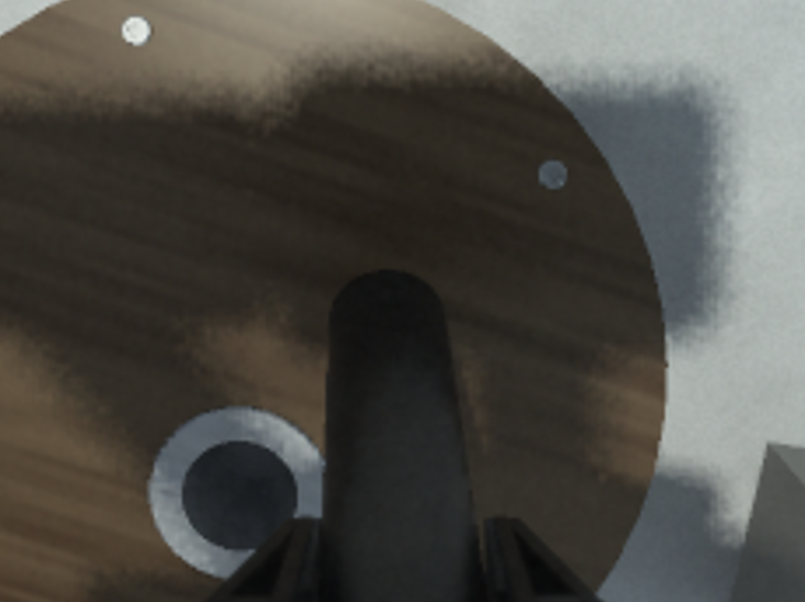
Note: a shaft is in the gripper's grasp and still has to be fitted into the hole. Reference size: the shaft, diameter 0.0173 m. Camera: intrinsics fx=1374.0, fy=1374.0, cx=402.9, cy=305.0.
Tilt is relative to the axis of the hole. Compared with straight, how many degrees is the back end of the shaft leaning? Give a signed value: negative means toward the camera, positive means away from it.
+11.6°

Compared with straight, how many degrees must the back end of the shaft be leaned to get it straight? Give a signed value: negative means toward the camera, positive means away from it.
-11.6°

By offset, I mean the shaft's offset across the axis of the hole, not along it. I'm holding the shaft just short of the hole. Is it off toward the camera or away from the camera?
It's off toward the camera.

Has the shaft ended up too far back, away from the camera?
No

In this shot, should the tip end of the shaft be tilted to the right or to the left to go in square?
It should be tilted to the right.

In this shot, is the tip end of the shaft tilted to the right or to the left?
It's tilted to the left.
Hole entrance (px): [239, 496]
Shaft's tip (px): [387, 323]
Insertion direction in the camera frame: [-0.01, -0.22, 0.98]
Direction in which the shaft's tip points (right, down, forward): [-0.03, -0.42, 0.91]
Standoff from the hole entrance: 6.1 mm
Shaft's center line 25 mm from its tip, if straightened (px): [386, 368]
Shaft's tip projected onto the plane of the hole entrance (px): [387, 314]
